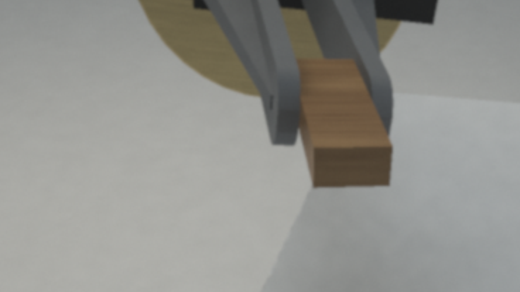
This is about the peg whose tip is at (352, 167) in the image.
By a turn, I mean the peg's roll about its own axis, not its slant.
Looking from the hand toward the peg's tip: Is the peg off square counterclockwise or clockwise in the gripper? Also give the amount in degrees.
clockwise, 5°
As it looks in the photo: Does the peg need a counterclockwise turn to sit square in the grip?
no
